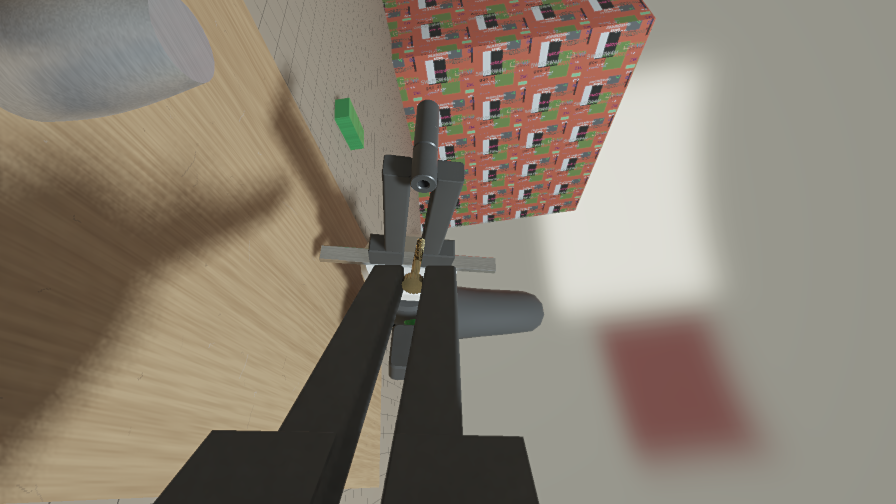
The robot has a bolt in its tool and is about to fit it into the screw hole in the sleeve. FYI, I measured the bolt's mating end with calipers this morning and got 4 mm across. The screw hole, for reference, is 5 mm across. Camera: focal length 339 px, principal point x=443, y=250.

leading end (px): x=421, y=241
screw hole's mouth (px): x=423, y=184
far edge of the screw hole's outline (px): x=423, y=188
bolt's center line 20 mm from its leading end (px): x=415, y=269
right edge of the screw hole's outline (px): x=429, y=185
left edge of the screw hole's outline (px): x=417, y=184
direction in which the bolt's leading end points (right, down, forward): [0.07, -0.64, 0.77]
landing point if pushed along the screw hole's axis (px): x=422, y=219

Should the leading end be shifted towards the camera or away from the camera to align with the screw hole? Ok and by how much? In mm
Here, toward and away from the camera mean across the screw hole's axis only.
26 mm towards

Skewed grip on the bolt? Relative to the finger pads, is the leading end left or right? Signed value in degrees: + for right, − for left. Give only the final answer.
3

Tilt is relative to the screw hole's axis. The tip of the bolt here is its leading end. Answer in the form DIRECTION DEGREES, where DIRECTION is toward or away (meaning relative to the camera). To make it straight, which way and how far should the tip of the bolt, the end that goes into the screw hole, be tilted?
toward 19

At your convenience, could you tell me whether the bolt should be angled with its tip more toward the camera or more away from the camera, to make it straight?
Toward

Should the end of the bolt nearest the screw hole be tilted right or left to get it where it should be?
left

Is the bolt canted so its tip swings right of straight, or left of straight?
Right
